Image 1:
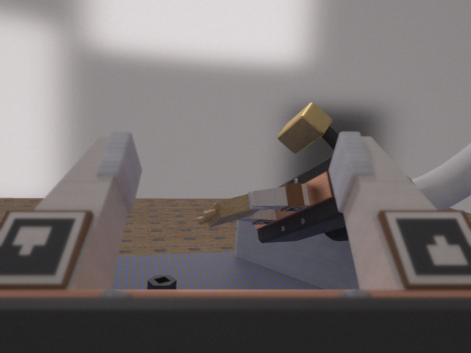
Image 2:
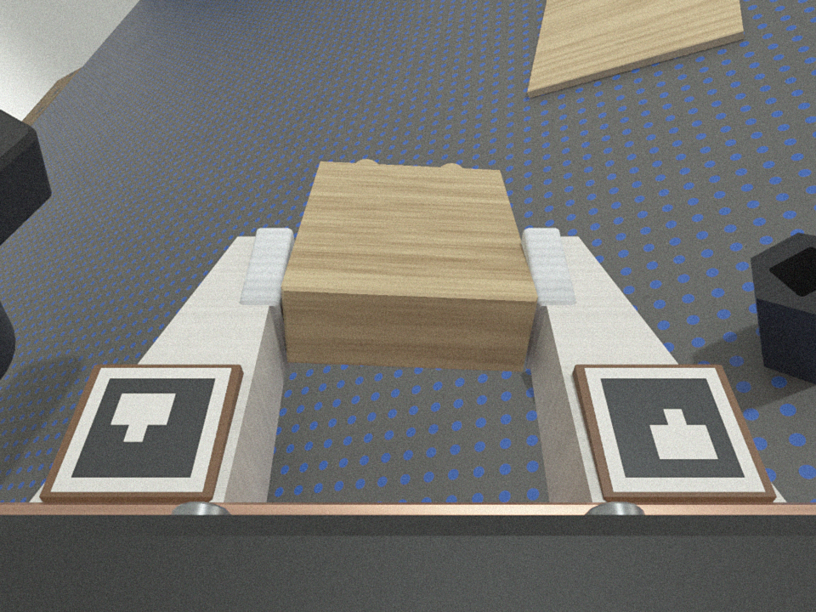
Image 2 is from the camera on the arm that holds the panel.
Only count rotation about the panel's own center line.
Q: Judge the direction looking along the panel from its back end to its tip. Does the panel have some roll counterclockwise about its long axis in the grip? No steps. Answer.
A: no

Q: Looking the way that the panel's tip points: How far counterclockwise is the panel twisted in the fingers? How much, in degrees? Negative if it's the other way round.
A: -3

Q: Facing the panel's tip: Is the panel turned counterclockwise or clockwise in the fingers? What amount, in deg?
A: counterclockwise, 3°
